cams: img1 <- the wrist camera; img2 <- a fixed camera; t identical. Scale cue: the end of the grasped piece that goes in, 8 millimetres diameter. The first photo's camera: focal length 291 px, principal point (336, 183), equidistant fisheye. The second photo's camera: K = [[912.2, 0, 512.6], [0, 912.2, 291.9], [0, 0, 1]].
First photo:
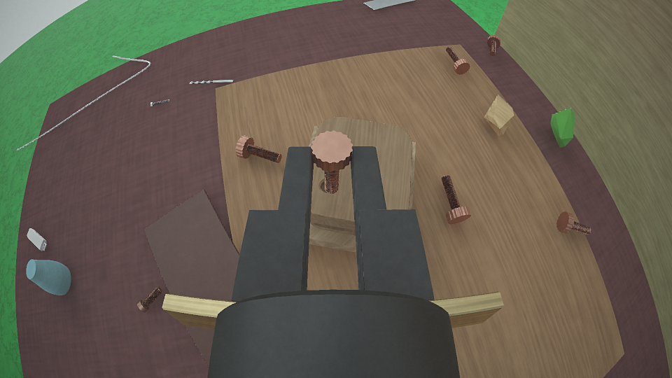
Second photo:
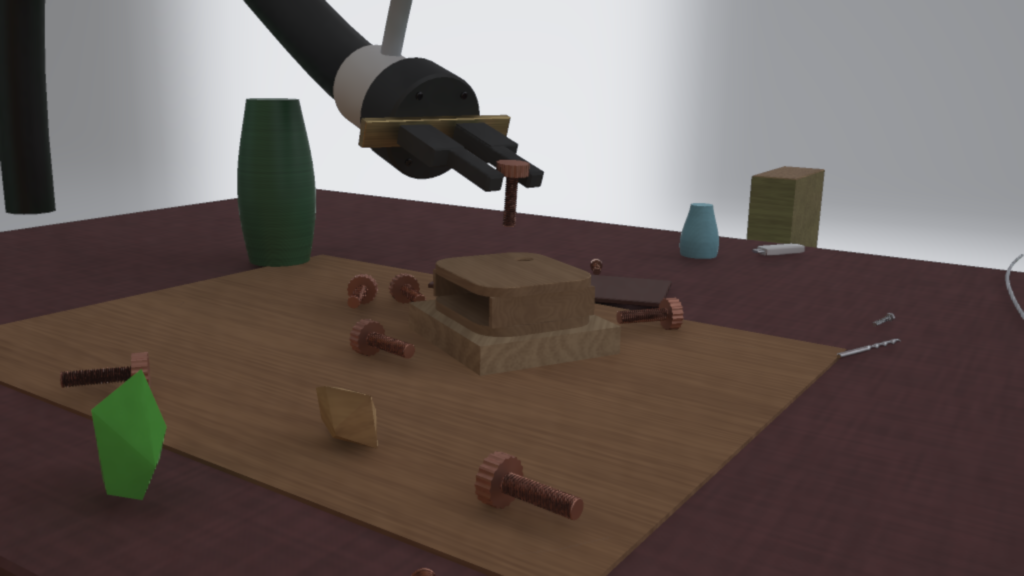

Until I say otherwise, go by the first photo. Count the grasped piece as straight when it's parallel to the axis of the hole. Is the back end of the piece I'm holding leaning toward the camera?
No.

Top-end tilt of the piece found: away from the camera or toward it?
The top end is tilted 4.5° away from the camera.

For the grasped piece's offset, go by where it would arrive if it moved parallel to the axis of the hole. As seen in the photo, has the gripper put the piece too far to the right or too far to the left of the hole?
It has put it too far to the right.

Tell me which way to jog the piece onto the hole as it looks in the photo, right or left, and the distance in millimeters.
Left, 2.6 millimeters

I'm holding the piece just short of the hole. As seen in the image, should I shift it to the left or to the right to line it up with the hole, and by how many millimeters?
To the left, 2.6 mm

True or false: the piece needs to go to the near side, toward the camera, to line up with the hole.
False

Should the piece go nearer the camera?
No

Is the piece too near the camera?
Yes
